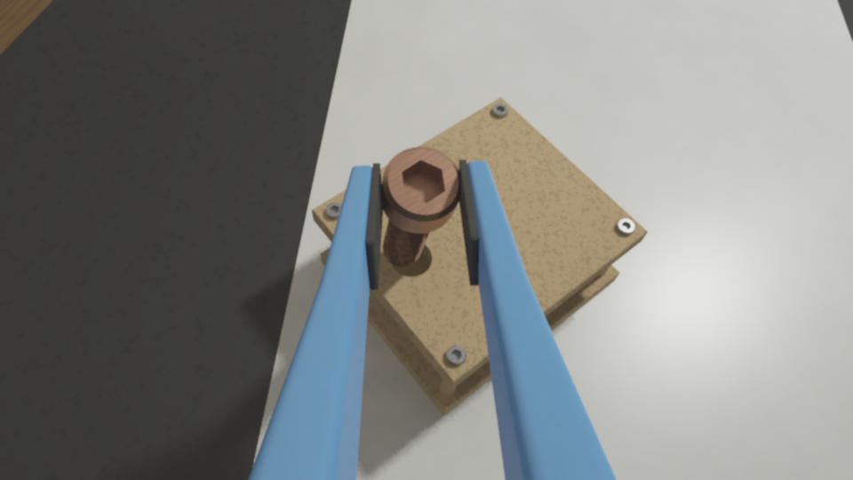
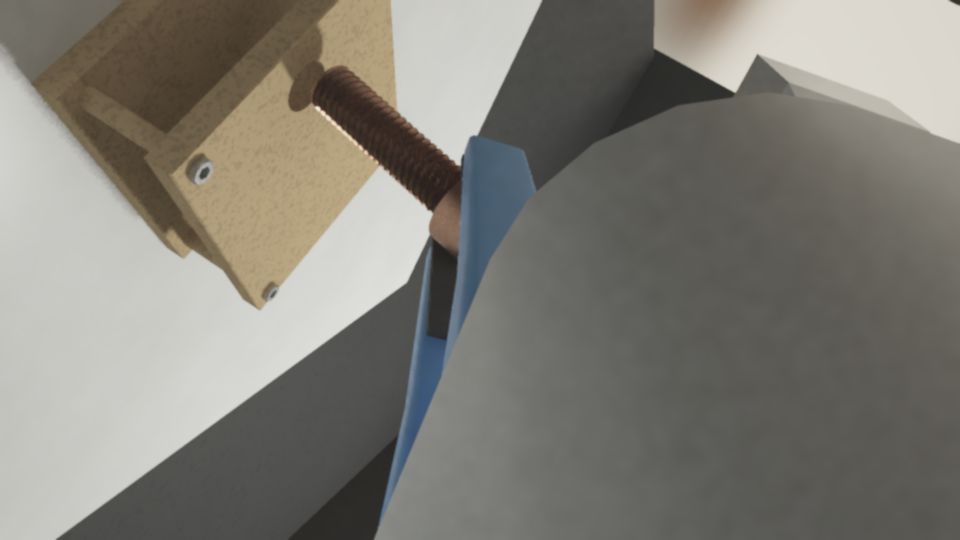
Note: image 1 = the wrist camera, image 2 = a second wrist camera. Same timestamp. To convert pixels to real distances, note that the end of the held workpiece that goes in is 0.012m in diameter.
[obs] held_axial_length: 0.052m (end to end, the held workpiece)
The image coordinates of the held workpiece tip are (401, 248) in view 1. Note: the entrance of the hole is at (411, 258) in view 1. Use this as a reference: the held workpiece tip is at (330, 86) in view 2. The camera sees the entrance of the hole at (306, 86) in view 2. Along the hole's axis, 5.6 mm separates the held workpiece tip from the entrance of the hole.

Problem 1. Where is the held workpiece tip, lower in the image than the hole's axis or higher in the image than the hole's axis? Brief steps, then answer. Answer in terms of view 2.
Tip at (330, 86), hole at (306, 86)
Gap along the axis ≈ 5.6 mm
Pushed straight in, it lands at (310, 74)
Its miss has a component of 12.4 px up in the image
Scale that way ≈ 4.36 px/mm
Offset = 12.4 / 4.36 = 2.8 mm
So: higher
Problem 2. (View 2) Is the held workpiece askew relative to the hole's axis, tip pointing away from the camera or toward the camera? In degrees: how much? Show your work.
If it were straight, the held workpiece would be seen about 64° from end-on
It's seen about 56° from end-on
Its tail end leans 64 - 56 = 8° toward the camera, so its tip points away from the camera
So: away, 8°
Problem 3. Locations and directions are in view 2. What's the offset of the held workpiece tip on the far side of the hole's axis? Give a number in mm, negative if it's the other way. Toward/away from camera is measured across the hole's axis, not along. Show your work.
View 2: tip at (330, 86), hole at (306, 86)
View 1: tip at (401, 248), hole at (411, 258)
Let g be the gap along the axis, d the offset away from view 2's camera, and s the offset downward in view 2
s ≈ -2.8 mm
In view 2 it looks 4.4 mm out along the axis: 0.89 g + 0.46 d = 4.4
In view 1 it looks 2.6 mm out along the axis: 0.48 g + 0.81 d - 0.34 s = 2.6
Solving: g = 5.6 mm, d = -1.3 mm
So: -1.3
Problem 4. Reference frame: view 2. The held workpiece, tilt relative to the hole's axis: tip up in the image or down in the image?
up
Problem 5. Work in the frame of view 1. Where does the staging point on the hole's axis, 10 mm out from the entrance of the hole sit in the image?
(412, 242)
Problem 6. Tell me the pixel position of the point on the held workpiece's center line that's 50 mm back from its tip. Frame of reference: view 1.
(422, 185)
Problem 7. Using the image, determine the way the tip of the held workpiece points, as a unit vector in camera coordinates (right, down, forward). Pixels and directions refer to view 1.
[-0.13, 0.31, 0.94]
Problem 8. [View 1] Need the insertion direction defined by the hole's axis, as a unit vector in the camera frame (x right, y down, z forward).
[-0.04, 0.51, 0.86]
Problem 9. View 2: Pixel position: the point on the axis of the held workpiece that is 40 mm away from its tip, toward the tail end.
(451, 195)
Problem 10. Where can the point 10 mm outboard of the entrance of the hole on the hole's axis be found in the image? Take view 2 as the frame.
(341, 107)
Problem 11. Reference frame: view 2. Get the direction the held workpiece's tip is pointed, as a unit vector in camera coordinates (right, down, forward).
[-0.70, -0.65, 0.28]
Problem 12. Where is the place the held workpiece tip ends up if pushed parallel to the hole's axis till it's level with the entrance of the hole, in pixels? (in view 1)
(401, 257)
